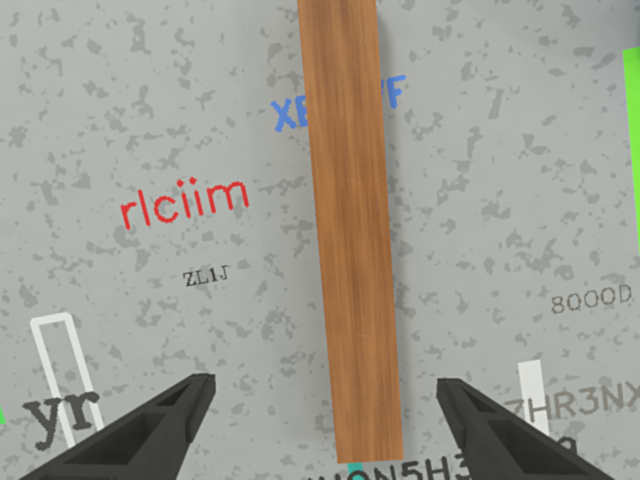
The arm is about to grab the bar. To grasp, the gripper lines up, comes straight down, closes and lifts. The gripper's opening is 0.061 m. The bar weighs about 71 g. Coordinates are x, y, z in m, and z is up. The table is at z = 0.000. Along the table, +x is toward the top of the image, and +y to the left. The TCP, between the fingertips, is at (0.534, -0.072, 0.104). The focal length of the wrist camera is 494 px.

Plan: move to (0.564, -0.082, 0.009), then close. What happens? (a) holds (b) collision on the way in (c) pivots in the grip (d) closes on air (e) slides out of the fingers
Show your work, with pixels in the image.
Open fingertips: (282, 225) and (417, 227)
Their height above the table: 0.009 m
Way in: clear.
The fingers overlap it by 0.008 m from their tips.
Width at the pads: 0.031 m
Once gripped, the pads press on it about 5° from head-on.
Weight: about 71 g
Center of mass: (353, 242), 0.007 m horizontally from the middle of where it's gripped
The pads can hold that.
Answer: a
